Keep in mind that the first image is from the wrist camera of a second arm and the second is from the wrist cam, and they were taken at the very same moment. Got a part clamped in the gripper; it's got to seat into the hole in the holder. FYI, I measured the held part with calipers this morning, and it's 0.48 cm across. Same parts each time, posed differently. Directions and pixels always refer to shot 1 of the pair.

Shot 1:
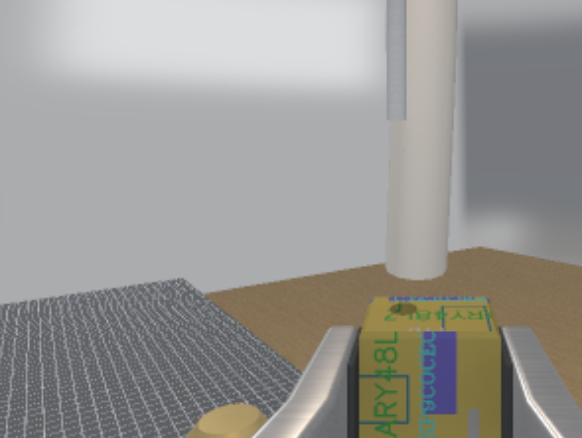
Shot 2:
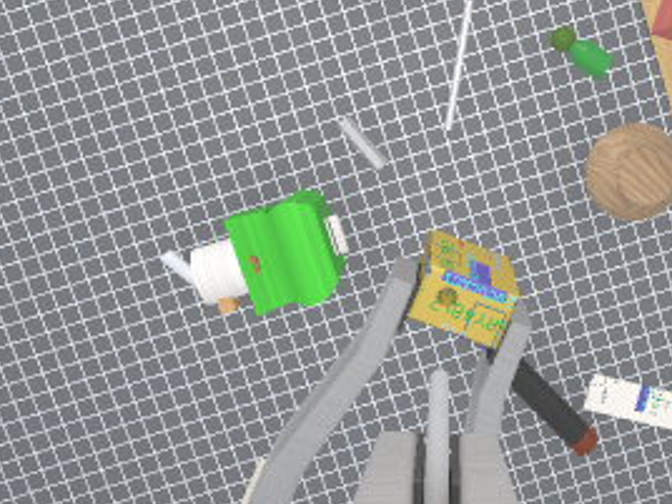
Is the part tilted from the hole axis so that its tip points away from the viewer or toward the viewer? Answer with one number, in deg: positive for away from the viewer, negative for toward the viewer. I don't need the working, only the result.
0

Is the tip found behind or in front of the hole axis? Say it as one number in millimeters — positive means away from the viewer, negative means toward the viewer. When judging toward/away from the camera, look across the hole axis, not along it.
-0.5

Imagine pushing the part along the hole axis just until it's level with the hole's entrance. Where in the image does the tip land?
[396, 310]

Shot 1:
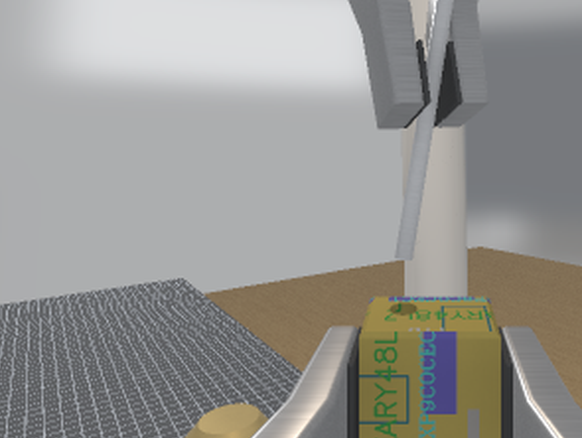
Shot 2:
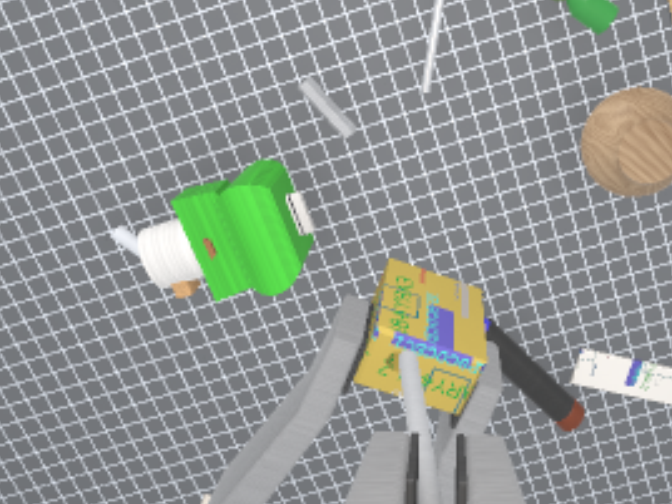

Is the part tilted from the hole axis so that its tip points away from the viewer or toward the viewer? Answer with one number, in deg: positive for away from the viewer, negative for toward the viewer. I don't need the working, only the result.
-3

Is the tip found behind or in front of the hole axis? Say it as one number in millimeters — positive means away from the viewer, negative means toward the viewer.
9.7

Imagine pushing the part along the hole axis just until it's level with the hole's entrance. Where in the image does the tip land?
[403, 292]

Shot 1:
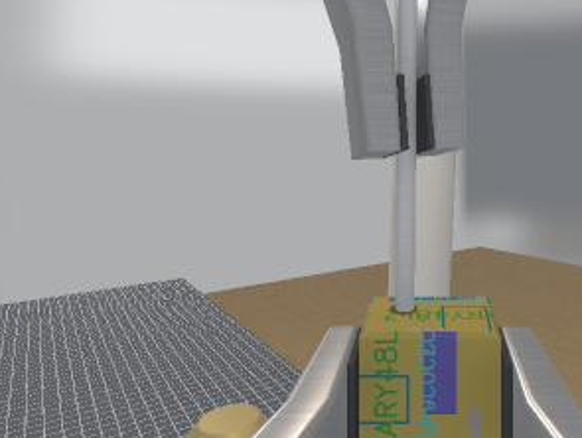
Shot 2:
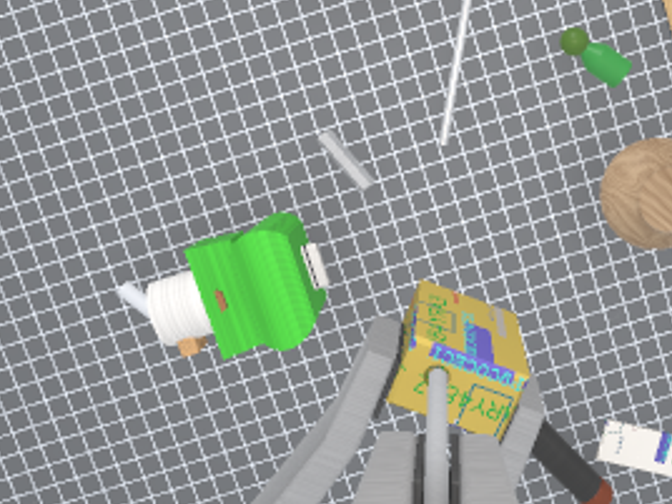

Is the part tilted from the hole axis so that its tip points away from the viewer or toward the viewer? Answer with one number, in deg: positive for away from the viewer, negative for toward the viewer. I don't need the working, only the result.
0

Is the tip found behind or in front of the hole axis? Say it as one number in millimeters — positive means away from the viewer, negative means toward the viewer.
0.2

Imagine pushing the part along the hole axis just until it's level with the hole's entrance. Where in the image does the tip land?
[404, 308]

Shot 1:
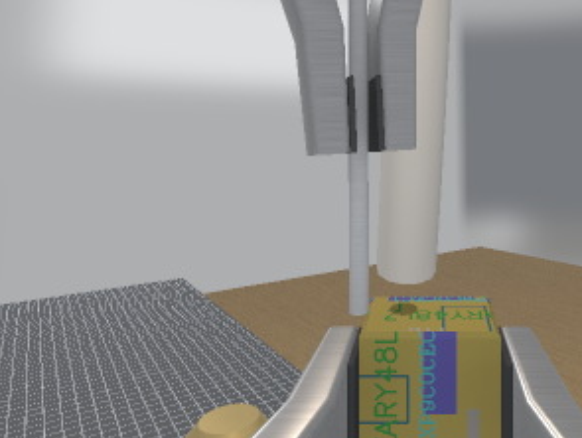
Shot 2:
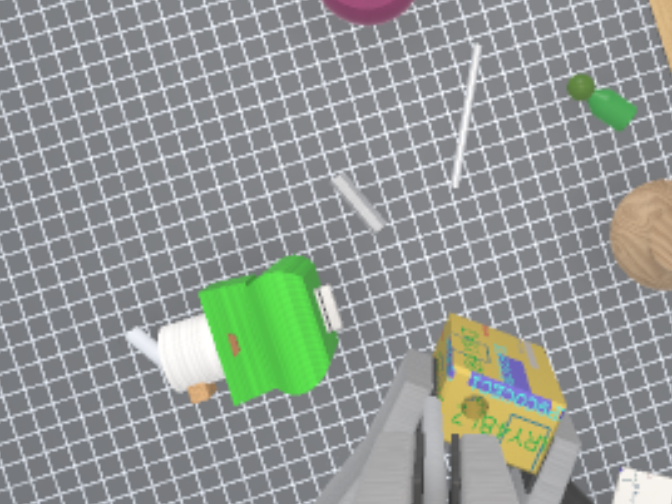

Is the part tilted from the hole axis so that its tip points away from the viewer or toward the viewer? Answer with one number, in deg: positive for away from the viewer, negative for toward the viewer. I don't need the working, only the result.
-6

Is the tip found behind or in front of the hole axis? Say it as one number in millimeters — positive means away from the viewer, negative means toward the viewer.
-2.1

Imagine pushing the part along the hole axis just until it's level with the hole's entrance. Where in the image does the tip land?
[359, 314]
